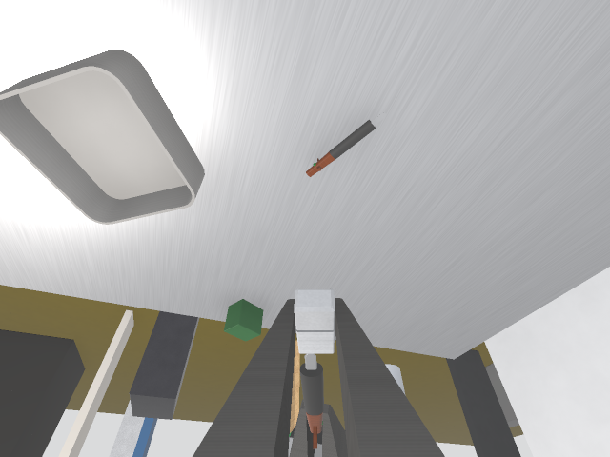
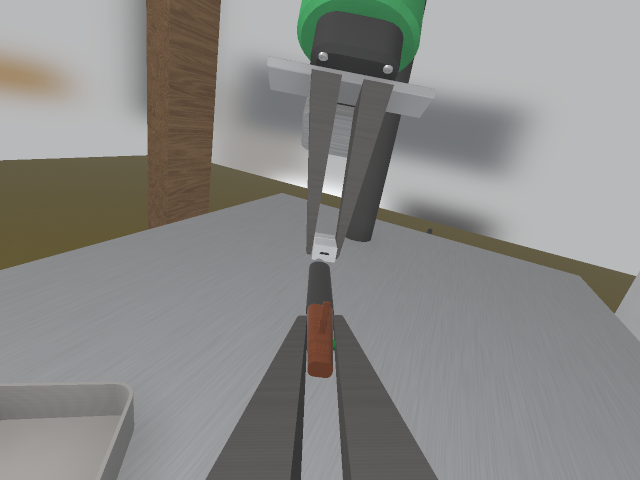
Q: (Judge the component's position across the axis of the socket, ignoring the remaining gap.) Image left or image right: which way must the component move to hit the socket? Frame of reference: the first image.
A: Image right
